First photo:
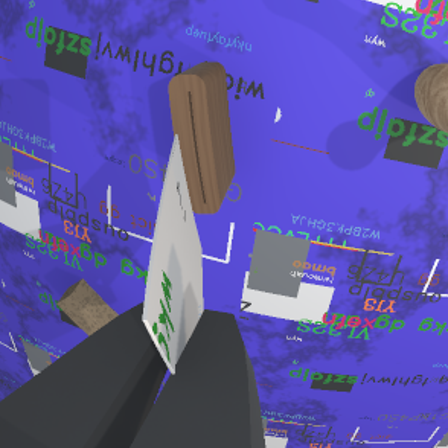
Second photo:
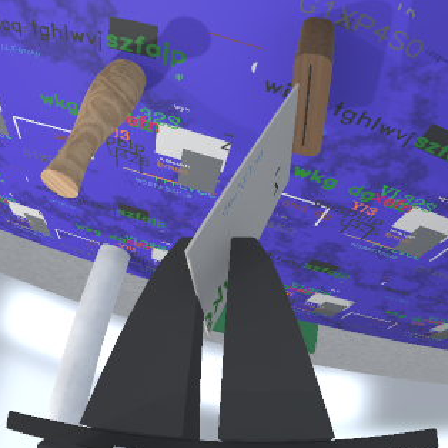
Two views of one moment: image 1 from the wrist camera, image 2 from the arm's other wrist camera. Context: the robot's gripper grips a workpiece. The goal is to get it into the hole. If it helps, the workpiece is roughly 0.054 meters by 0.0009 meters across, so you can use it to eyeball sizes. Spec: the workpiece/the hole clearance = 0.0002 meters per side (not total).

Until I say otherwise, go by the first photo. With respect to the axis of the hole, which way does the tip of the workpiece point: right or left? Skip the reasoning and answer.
left

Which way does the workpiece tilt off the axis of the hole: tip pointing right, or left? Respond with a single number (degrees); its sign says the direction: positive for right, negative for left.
-12
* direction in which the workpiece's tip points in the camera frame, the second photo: [0.37, -0.72, 0.58]
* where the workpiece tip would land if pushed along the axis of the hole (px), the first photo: x=206, y=167

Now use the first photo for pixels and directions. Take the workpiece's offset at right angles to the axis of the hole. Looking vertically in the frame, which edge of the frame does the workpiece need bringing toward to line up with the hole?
The top edge

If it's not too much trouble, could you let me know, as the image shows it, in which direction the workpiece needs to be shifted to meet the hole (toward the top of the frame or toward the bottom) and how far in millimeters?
Toward the top of the frame, 8.4 mm
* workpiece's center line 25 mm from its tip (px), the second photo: x=272, y=172
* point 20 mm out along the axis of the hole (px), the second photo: x=302, y=135
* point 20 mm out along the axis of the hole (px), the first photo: x=183, y=167
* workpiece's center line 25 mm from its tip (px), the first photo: x=185, y=236
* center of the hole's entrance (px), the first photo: x=196, y=150
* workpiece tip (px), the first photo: x=188, y=196
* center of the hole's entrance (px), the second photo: x=306, y=109
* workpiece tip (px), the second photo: x=292, y=136
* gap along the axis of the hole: 30.2 mm
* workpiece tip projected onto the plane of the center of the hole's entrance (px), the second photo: x=299, y=95
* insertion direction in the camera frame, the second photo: [0.16, -0.84, 0.53]
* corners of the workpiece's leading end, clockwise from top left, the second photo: x=296, y=86, x=298, y=86, x=289, y=178, x=287, y=177
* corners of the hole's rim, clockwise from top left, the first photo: x=188, y=94, x=190, y=93, x=205, y=201, x=203, y=201

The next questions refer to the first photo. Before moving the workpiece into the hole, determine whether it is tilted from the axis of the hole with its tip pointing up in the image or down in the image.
up

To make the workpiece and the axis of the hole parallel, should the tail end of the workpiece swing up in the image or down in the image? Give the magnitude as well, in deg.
6 deg up

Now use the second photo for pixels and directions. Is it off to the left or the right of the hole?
left

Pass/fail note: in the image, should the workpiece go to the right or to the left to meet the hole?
To the right
